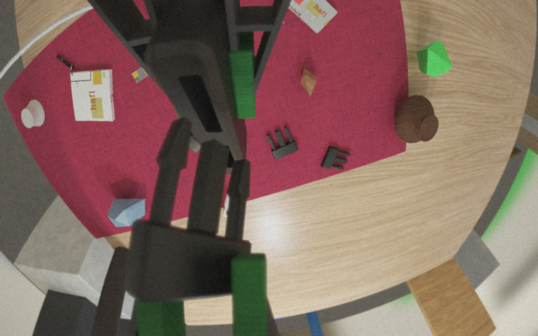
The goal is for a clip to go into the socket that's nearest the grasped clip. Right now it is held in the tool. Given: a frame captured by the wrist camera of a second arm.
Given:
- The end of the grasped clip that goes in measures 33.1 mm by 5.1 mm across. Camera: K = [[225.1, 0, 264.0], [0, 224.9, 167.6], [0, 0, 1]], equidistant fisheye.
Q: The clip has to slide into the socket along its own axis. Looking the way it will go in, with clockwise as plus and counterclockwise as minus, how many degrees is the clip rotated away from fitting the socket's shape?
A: -30°
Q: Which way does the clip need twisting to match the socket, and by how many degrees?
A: Clockwise, 30°
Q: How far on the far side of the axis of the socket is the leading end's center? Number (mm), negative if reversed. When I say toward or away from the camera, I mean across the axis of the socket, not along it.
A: -2.6
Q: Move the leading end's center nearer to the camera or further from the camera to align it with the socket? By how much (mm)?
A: 2.6 mm further
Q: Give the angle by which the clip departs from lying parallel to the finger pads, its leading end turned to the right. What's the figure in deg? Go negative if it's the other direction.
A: 4
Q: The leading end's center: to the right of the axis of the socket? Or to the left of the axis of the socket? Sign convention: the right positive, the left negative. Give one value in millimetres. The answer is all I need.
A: 4.7
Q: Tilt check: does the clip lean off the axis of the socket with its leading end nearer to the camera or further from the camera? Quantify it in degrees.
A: 4° further
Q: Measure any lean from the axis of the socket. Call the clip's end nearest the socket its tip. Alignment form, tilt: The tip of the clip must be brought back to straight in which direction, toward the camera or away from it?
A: The tip must be brought back 4° toward the camera.
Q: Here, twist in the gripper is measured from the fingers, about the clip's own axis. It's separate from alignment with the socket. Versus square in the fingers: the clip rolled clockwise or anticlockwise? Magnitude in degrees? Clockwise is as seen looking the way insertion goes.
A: 31° anticlockwise
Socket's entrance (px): (204, 109)
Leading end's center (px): (215, 144)
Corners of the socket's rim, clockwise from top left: (177, 76), (200, 74), (223, 132), (206, 132)
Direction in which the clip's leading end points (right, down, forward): [0.08, -0.93, 0.36]
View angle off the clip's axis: 64°
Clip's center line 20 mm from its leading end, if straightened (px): (211, 215)
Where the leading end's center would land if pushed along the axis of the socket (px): (219, 106)
